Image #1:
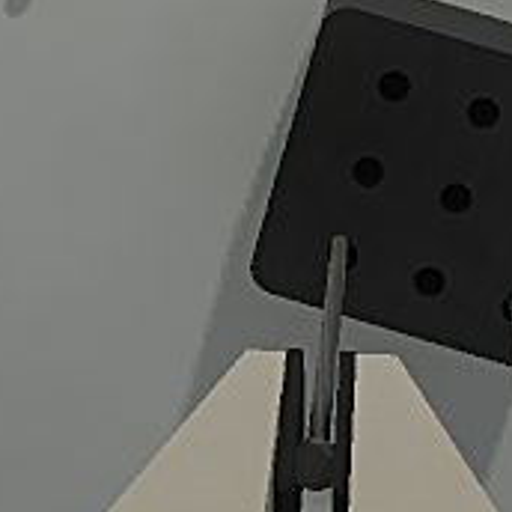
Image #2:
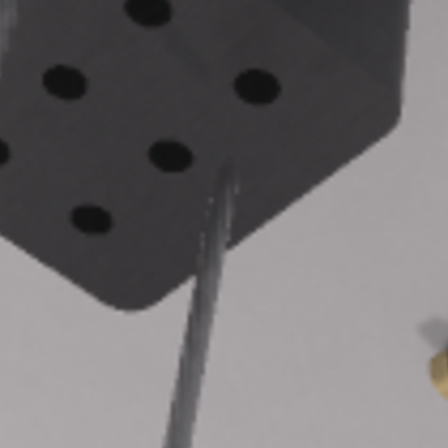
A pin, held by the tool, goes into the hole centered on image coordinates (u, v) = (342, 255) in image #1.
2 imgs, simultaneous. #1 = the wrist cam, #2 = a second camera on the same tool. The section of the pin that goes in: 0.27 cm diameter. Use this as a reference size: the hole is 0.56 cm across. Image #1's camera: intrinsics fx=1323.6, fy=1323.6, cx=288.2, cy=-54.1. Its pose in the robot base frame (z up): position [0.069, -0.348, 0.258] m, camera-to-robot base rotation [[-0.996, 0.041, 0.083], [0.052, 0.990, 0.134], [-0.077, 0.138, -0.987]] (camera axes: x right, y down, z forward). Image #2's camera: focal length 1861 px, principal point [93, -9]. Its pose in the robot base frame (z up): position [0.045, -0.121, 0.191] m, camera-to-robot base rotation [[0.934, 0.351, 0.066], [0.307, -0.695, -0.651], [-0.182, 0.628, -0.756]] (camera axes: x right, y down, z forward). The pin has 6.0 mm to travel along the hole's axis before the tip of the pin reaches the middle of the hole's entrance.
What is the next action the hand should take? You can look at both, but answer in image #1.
Shift the pin 5.9 mm farther from the camera. Then guide it straight in.
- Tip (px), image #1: [340, 235]
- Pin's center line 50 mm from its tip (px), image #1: [326, 364]
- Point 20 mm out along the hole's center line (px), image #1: [337, 301]
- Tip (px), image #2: [230, 156]
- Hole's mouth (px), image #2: [257, 87]
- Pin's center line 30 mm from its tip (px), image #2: [192, 362]
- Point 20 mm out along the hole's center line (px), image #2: [235, 213]
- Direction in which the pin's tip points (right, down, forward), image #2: [0.18, -0.63, 0.75]
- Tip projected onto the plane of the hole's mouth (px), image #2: [236, 120]
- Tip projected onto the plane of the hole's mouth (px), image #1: [342, 223]
